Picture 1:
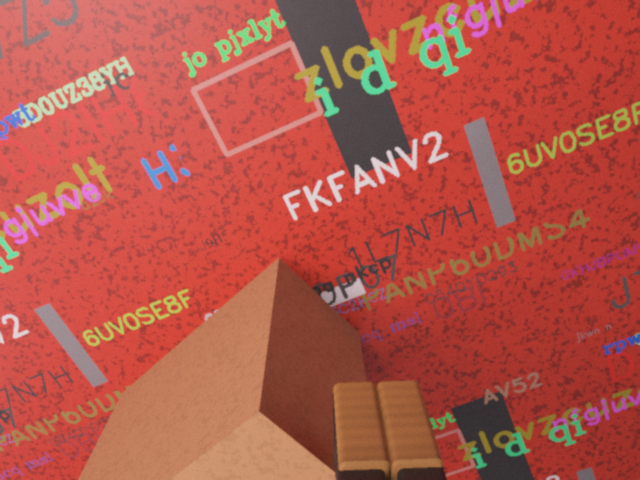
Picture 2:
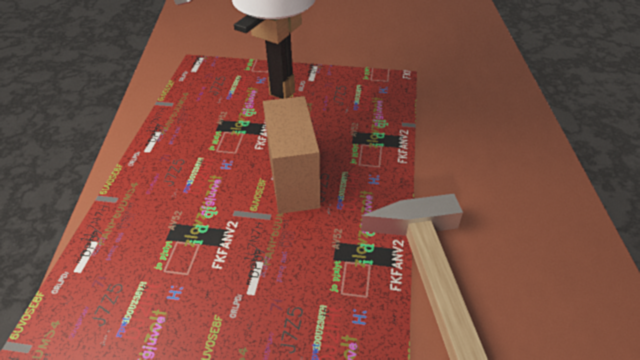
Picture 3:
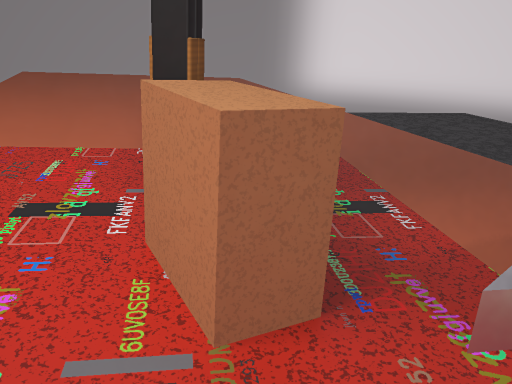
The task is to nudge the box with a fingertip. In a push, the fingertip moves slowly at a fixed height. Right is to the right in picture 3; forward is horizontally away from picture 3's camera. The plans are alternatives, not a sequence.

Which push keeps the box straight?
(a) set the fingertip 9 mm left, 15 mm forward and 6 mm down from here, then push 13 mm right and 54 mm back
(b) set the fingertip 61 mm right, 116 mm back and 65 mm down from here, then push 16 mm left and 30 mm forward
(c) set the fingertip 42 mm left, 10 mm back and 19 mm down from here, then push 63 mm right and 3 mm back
(b)

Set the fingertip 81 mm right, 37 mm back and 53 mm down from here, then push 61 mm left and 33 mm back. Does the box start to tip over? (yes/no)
no
